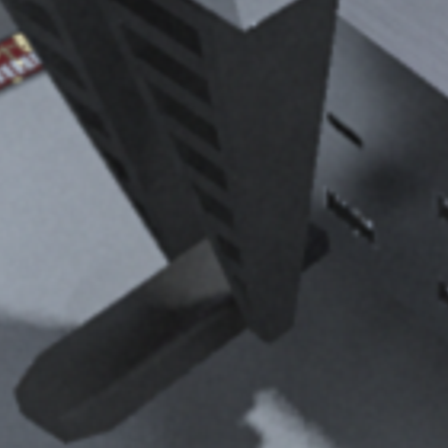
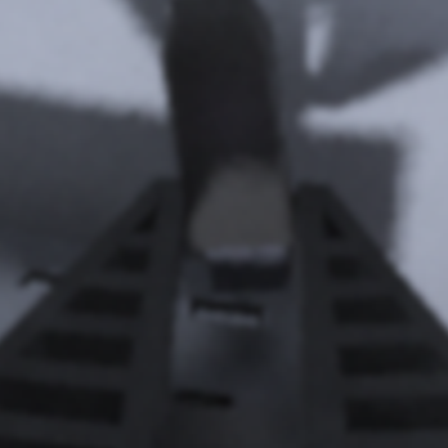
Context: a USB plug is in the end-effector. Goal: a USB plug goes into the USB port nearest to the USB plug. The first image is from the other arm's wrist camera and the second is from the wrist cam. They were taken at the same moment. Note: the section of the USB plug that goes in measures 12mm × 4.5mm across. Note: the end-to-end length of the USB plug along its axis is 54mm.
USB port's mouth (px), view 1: (351, 217)
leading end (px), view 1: (303, 227)
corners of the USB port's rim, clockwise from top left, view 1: (325, 187), (375, 227), (376, 247), (327, 207)
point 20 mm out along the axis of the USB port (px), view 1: (254, 280)
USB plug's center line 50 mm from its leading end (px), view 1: (61, 401)
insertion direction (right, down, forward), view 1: [0.68, -0.51, 0.53]
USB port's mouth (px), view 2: (227, 310)
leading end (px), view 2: (252, 282)
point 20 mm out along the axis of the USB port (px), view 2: (228, 221)
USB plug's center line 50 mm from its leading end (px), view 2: (214, 27)
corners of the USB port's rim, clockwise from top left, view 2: (191, 296), (268, 305), (264, 325), (185, 315)
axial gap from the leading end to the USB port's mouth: 6.9 mm
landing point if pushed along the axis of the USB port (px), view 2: (251, 312)
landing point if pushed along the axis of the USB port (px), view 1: (336, 207)

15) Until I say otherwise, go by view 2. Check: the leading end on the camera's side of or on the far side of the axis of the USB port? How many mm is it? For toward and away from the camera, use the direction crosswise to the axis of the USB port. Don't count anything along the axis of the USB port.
camera's side, 0.2 mm

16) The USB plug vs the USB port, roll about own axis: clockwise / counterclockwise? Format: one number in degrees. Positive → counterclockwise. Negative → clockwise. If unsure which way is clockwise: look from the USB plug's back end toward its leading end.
8

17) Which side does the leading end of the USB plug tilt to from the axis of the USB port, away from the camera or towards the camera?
away

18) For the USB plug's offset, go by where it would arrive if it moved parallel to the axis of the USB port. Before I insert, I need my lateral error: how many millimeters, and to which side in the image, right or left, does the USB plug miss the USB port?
3.8 mm, right

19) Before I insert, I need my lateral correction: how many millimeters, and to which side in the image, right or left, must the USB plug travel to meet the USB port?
3.8 mm, left
